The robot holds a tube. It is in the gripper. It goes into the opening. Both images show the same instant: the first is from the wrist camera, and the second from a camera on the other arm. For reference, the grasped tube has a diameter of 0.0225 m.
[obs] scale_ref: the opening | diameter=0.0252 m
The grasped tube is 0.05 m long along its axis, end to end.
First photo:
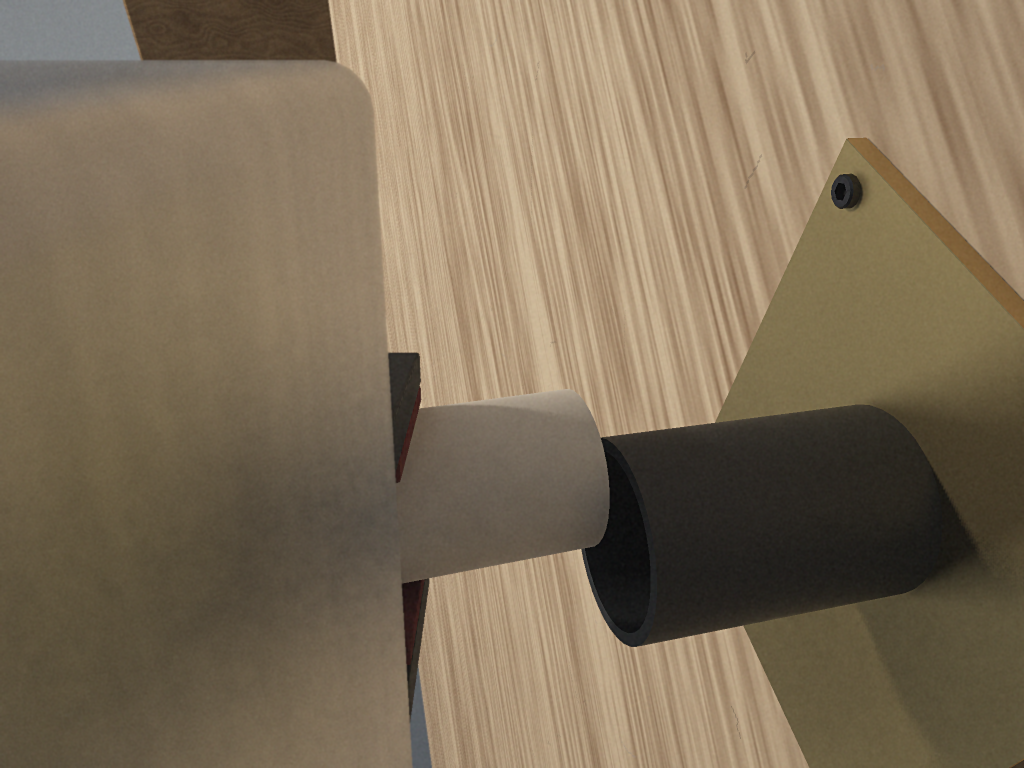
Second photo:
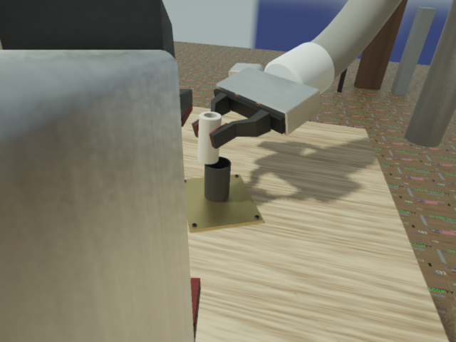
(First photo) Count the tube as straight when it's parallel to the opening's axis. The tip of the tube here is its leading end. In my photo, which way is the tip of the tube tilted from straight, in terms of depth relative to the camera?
Away from the camera
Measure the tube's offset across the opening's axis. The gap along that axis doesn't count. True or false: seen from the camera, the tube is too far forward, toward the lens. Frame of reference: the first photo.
False
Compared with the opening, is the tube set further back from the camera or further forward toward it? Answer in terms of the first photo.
Further back
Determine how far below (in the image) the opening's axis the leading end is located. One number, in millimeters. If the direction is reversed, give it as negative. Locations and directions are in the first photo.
-11
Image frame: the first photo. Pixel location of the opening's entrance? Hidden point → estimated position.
(611, 540)
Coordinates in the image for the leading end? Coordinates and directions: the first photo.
(576, 467)
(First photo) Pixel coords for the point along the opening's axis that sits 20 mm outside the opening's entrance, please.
(471, 563)
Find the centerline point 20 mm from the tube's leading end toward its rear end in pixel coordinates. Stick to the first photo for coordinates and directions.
(438, 489)
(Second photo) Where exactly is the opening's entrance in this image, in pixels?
(217, 162)
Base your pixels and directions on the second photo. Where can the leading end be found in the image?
(208, 159)
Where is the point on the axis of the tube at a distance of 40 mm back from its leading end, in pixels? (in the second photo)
(210, 124)
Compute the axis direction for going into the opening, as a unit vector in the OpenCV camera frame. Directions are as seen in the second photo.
[-0.05, 0.85, 0.52]
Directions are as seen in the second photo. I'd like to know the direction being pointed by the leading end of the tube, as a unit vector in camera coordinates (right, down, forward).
[-0.08, 0.86, 0.50]
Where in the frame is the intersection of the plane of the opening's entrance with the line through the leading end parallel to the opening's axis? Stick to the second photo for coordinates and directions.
(208, 161)
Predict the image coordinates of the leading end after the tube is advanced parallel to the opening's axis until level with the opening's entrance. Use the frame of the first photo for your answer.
(595, 464)
